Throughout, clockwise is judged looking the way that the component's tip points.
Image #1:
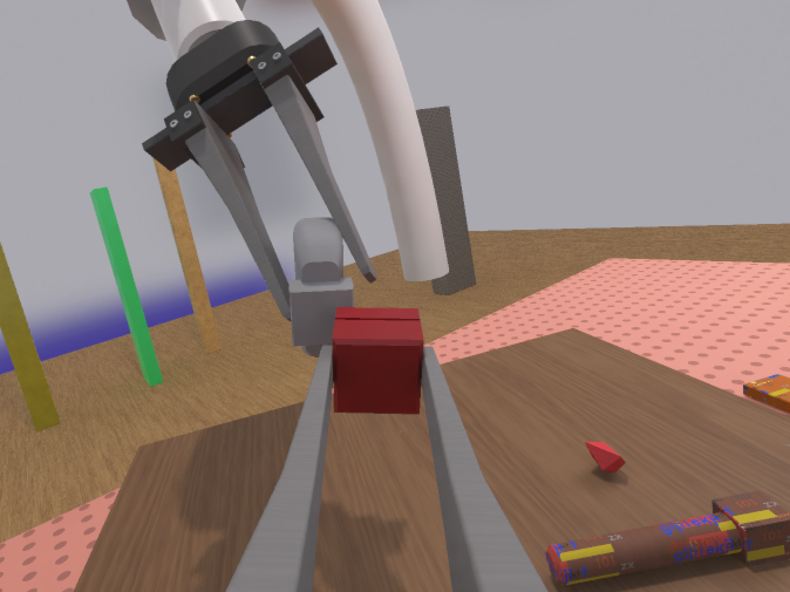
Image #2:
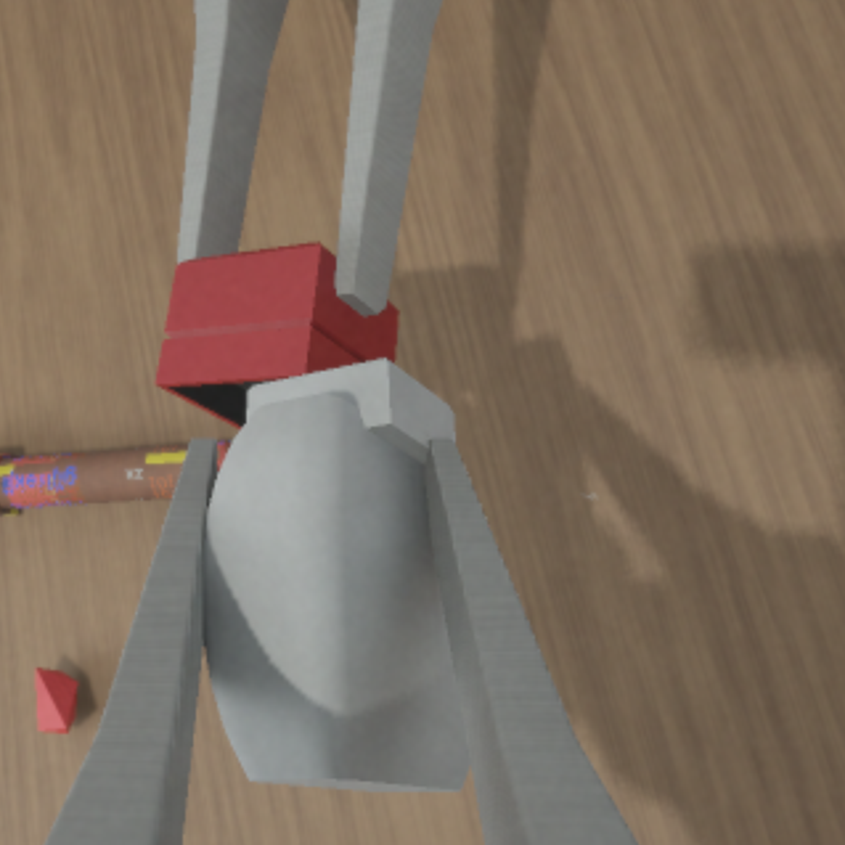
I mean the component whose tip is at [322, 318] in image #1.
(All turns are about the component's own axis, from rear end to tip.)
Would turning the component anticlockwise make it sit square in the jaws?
no

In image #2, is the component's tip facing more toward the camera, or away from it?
away

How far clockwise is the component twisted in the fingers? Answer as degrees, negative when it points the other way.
-30.0
